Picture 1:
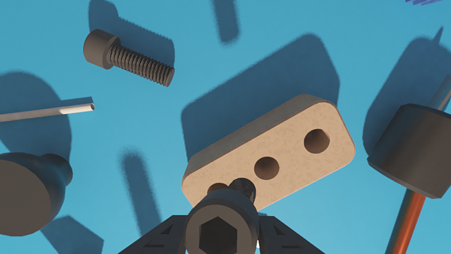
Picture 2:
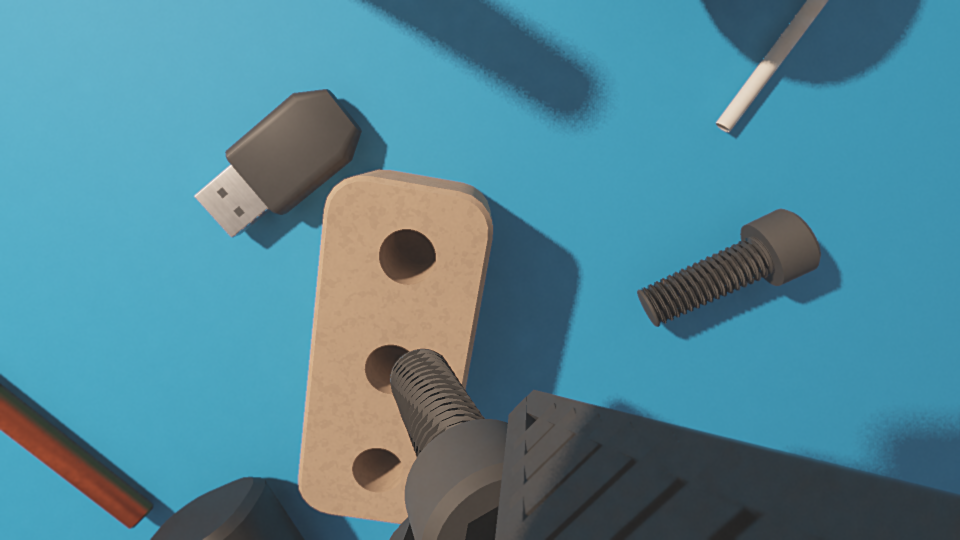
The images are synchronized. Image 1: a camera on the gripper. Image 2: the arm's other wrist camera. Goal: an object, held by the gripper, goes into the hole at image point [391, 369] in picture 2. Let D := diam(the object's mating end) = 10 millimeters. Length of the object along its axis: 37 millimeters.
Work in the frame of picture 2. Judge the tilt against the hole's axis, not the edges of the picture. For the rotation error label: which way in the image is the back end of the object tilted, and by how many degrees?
Right, 18°
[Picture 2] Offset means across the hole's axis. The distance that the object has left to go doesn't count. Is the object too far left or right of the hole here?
right
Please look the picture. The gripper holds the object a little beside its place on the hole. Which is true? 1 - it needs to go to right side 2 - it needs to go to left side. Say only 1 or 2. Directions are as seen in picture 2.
2
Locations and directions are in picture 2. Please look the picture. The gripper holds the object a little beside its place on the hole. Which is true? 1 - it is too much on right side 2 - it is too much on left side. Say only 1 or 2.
1
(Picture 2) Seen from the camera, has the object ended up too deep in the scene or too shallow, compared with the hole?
Too shallow
